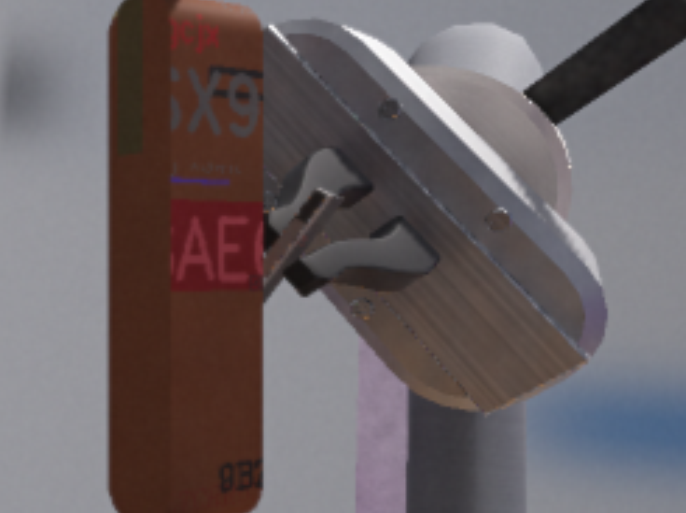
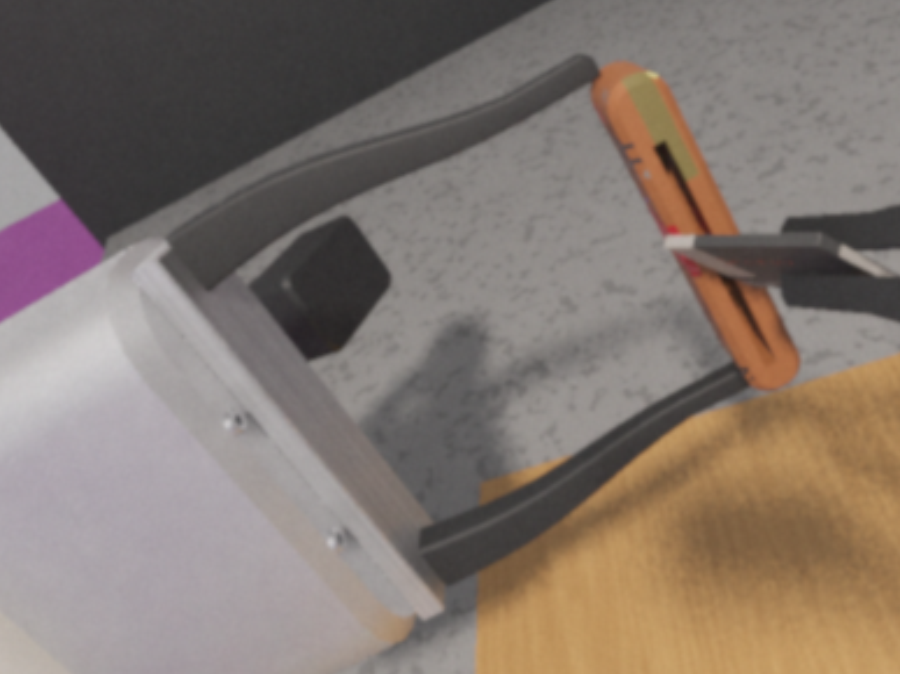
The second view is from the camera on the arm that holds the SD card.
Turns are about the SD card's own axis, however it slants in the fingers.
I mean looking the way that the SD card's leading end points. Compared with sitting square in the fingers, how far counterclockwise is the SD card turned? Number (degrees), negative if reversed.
-17

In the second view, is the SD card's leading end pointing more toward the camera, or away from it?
away

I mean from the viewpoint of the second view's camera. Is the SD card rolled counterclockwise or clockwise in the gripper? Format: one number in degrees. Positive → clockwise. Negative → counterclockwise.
17

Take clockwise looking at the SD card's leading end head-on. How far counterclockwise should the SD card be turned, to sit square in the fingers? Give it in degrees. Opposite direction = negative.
-17
